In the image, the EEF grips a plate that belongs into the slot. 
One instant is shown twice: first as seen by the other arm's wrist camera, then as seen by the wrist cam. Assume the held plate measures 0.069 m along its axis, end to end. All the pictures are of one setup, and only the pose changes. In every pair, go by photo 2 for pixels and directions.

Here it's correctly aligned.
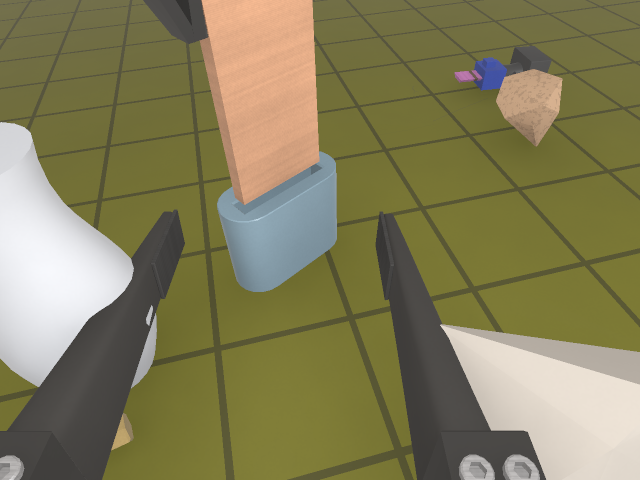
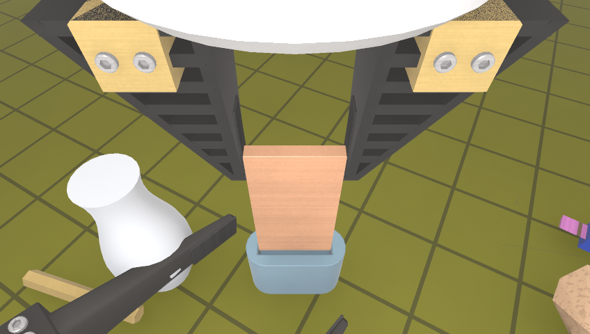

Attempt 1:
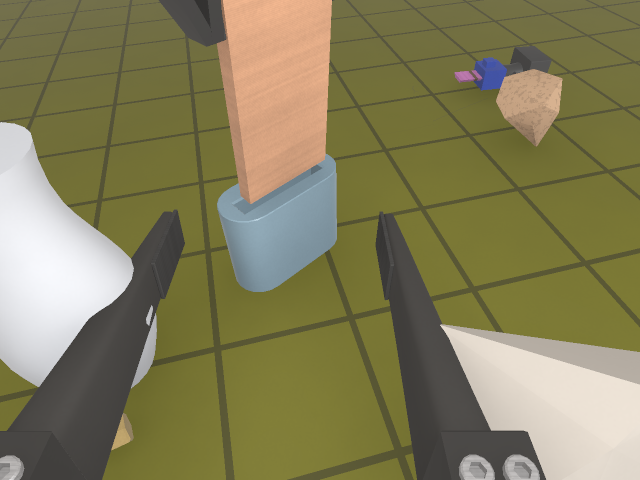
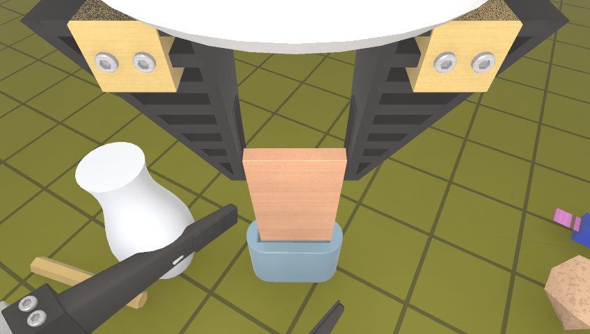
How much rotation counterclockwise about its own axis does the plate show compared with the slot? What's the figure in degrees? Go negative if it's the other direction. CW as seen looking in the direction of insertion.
0.3
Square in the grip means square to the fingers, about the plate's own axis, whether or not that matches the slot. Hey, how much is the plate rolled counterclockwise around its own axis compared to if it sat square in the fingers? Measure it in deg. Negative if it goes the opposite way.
-0.2
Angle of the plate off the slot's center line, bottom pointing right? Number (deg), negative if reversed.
0.5
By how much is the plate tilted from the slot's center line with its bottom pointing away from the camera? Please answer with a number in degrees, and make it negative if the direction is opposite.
5.5
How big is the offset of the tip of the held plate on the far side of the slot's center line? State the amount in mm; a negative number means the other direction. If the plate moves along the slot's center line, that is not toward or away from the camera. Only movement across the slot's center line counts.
-2
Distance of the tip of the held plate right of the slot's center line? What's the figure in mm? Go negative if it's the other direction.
1
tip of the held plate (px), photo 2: [296, 235]
